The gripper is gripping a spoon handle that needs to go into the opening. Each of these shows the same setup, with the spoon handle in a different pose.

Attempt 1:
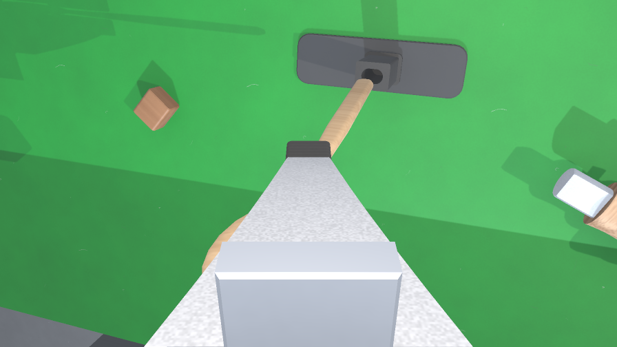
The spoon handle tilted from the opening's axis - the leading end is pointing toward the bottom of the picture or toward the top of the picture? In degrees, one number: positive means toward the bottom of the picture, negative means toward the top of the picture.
-11
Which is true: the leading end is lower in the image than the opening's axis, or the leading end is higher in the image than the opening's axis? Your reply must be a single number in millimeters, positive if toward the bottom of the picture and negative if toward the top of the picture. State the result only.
-0.8
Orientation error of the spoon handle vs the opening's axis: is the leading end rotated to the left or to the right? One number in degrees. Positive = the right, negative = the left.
1
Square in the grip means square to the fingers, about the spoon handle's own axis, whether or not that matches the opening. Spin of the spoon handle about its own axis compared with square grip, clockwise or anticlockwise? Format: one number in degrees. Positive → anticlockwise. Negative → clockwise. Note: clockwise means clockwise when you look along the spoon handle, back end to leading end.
0
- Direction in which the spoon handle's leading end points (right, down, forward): [0.29, -0.48, 0.83]

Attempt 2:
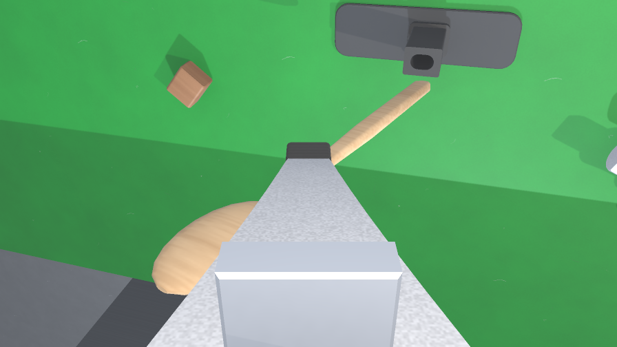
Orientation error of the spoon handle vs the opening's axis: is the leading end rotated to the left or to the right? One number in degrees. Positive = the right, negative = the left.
18
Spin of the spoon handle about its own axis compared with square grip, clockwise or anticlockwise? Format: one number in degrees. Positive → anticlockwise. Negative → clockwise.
3
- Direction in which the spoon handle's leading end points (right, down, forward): [0.57, -0.44, 0.69]

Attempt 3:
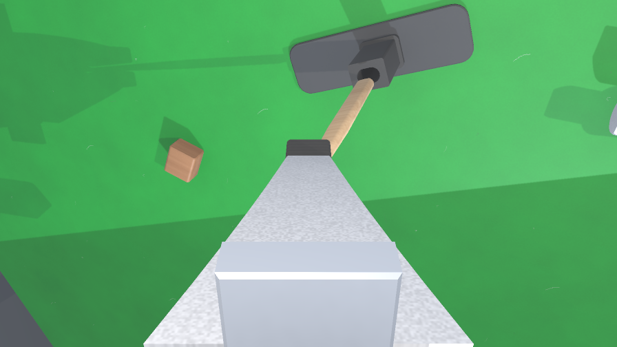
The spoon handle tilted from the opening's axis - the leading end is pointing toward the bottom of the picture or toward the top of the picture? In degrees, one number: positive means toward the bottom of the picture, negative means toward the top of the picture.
-1
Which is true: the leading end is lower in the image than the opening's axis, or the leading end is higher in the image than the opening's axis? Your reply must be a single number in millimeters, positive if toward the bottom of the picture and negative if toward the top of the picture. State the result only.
0.6
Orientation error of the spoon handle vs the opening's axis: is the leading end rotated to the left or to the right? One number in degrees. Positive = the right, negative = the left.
0
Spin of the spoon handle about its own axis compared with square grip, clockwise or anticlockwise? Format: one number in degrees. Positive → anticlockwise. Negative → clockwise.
18
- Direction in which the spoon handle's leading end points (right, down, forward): [0.30, -0.49, 0.82]

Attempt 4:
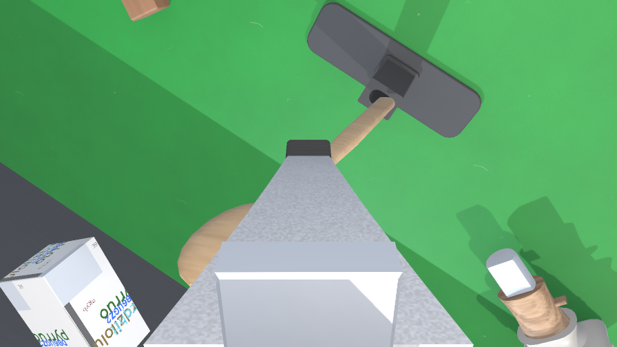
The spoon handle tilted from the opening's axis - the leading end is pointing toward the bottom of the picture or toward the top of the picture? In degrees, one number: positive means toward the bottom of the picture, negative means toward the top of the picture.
3
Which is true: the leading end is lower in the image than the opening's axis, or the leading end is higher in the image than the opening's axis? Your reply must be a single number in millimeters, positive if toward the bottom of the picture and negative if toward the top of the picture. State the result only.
-1.2
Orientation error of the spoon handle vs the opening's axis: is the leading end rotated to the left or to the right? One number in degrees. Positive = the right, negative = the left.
4
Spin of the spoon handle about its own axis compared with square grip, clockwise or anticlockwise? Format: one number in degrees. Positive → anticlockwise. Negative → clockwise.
0
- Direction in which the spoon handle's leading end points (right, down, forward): [0.41, -0.39, 0.82]
